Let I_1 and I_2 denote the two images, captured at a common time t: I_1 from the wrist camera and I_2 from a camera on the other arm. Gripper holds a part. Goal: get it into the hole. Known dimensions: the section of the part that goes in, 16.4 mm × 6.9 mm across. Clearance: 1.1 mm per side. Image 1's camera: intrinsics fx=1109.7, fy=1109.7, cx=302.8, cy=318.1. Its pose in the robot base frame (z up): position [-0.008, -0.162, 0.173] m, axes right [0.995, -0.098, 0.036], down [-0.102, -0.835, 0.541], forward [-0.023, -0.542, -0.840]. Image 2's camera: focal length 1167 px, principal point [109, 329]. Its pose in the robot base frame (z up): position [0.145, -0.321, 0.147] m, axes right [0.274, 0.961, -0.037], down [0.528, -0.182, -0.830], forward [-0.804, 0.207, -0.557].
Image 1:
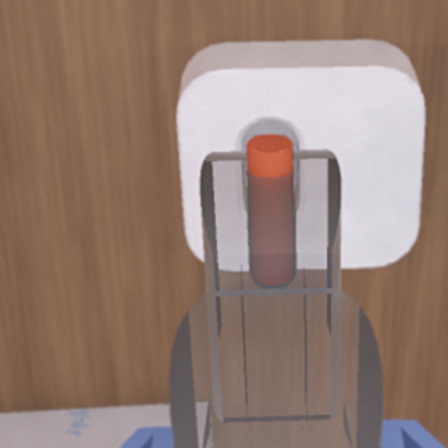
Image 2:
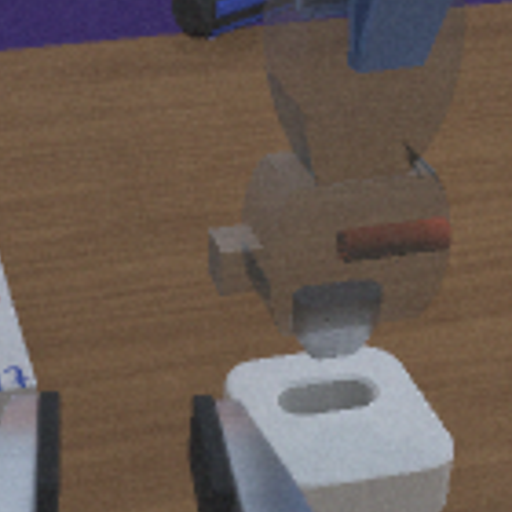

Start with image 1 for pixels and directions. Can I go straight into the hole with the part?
Yes. It's lined up and straight, so guide it straight in.
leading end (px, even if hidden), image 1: [271, 200]
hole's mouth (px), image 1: [270, 176]
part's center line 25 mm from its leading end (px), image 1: [273, 285]
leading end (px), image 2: [332, 351]
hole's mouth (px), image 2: [325, 393]
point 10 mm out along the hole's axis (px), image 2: [329, 350]
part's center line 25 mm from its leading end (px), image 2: [342, 233]
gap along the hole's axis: 0.0096 m
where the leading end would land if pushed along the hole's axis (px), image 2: [329, 392]
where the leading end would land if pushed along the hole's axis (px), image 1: [270, 172]
